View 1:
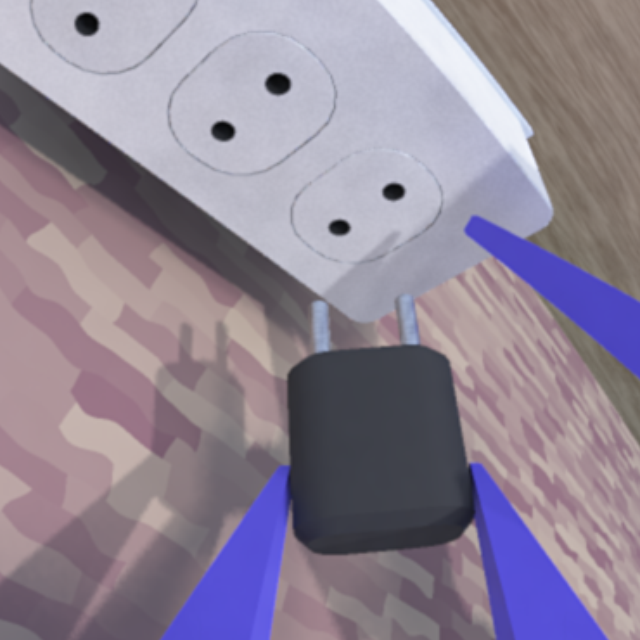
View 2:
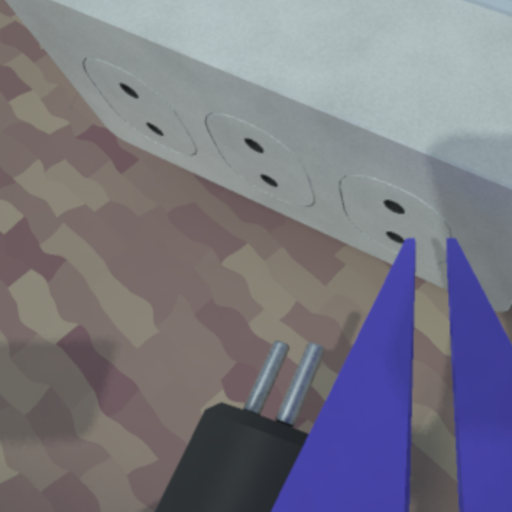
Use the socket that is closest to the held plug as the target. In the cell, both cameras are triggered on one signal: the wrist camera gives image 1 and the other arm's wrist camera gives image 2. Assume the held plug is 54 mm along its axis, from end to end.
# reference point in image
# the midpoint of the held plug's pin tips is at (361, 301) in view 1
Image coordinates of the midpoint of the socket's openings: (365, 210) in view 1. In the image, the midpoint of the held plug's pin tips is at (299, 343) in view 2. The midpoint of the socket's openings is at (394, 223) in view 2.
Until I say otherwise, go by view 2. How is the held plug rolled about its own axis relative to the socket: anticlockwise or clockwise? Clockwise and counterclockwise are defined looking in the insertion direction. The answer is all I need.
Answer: Clockwise

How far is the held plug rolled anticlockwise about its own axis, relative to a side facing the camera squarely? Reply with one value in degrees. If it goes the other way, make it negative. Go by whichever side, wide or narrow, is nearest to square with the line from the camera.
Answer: -24

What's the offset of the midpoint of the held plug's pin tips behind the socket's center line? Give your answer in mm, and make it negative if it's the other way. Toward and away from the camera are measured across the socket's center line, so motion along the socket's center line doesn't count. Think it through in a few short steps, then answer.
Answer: View 2: tip at (299, 343), socket at (394, 223)
View 1: tip at (361, 301), socket at (365, 210)
Let g be the gap along the axis, d the offset away from view 2's camera, and s the offset to the right in view 2
s ≈ -5.9 mm
In view 2 it looks 35.8 mm out along the axis: 0.92 g + 0.38 d + 0.01 s = 35.8
In view 1 it looks -1.8 mm across the axis (right is positive): -0.92 d + 0.4 s = -1.8
Solving: g = 39.2 mm, d = -0.6 mm
Answer: -0.6

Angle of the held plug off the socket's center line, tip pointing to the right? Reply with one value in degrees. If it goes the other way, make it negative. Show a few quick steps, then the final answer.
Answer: Tip at (299, 343)
30 mm back along its center line: (237, 483)
If it were straight, that would be at (221, 476)
The difference has a component of 18.1 px to the right
At about 4.77 px/mm, that's 18.1 / 4.77 = 3.8 mm
Its back end leans asin(3.8 / 30) = 7° that way, so its tip points to the left
Answer: -7
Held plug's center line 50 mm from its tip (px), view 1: (384, 522)
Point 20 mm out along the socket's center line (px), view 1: (367, 260)
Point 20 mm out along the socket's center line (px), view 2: (359, 286)
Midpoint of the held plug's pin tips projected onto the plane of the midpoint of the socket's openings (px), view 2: (376, 211)
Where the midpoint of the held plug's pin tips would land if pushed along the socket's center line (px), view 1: (358, 194)

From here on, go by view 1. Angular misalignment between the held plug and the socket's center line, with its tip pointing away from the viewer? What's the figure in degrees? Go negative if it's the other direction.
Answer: -7

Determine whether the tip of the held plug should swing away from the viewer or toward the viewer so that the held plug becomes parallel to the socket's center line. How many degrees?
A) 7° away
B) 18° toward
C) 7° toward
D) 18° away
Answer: A

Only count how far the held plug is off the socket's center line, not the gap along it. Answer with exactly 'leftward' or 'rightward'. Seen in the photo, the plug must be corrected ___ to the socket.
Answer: rightward
